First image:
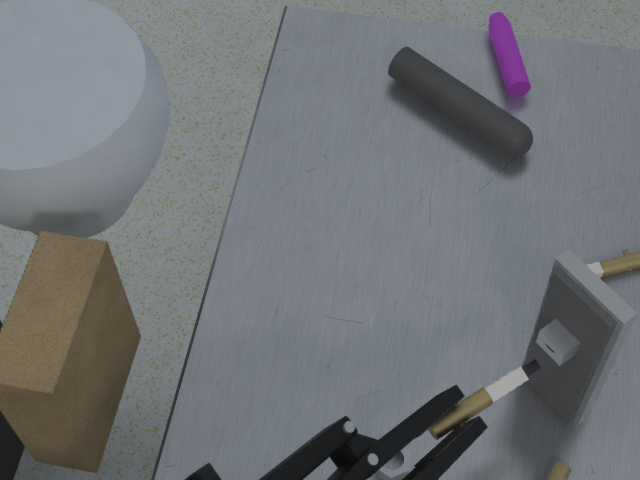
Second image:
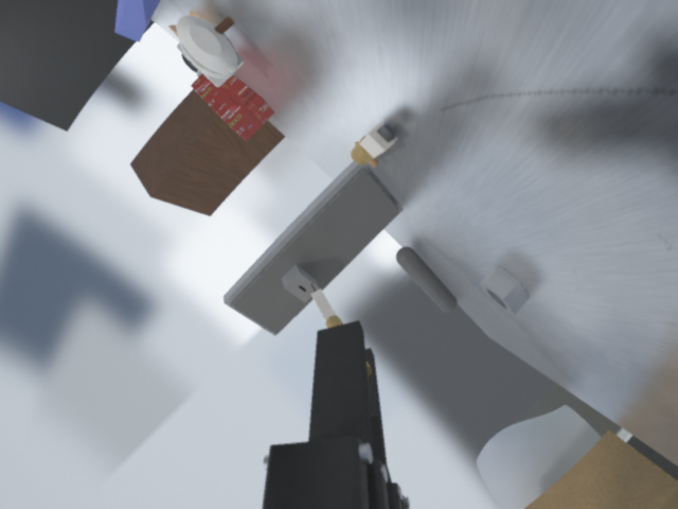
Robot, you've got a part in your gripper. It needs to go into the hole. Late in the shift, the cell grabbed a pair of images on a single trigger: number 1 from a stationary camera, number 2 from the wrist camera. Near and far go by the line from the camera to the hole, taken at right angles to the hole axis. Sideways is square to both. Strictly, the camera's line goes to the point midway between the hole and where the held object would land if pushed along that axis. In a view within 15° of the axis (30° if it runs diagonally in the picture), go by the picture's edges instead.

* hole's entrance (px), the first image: (549, 348)
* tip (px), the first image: (538, 363)
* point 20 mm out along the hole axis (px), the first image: (514, 374)
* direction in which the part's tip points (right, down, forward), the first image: [0.84, -0.47, 0.28]
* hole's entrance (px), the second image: (302, 288)
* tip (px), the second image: (312, 286)
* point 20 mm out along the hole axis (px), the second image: (313, 311)
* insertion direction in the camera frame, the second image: [-0.33, -0.40, 0.86]
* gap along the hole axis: 6.2 mm
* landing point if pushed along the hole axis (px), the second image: (309, 279)
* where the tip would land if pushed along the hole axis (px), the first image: (548, 355)

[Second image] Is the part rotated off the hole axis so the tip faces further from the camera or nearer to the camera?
nearer

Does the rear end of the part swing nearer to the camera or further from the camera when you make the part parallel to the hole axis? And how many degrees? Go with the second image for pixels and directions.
nearer, 4.3°

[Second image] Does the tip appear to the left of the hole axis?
no

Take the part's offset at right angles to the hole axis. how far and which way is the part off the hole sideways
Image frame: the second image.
4.9 mm right

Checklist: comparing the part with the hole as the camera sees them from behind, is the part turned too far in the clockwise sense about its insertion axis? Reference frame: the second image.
Yes

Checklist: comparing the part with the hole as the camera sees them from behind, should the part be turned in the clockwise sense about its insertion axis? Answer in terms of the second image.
No

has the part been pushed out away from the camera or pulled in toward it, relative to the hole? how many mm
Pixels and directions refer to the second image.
pulled in toward the camera, 2.9 mm

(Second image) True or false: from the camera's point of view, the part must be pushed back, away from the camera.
True

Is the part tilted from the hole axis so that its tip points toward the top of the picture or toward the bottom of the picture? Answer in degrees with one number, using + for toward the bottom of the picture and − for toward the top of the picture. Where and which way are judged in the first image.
4.5

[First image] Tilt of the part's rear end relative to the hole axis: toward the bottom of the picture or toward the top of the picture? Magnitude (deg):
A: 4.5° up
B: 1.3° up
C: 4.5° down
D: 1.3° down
A

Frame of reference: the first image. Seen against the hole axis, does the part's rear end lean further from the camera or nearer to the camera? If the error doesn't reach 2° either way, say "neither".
neither
